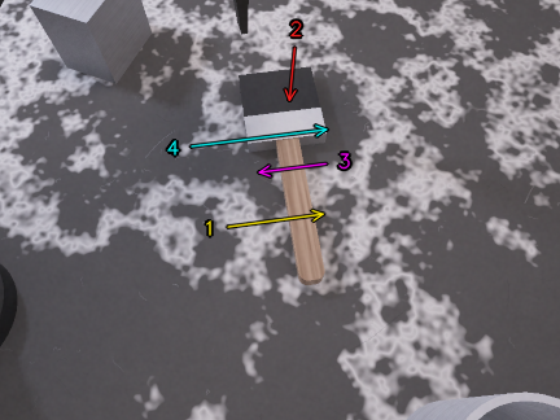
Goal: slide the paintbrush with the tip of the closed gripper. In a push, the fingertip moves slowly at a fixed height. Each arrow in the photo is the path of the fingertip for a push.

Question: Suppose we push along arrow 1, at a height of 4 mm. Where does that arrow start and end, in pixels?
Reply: From (227, 226) to (322, 214)

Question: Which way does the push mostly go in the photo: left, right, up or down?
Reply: right

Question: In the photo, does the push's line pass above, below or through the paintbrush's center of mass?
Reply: Below it

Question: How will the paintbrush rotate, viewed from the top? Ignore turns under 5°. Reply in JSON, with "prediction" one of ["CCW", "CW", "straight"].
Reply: {"prediction": "CCW"}
